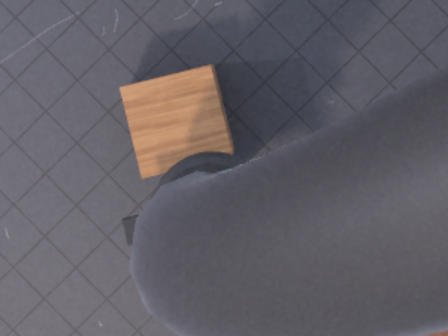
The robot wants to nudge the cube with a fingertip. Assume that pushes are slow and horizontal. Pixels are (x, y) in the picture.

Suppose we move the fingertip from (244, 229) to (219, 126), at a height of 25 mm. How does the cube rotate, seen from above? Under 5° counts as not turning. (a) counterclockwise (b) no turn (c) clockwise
a
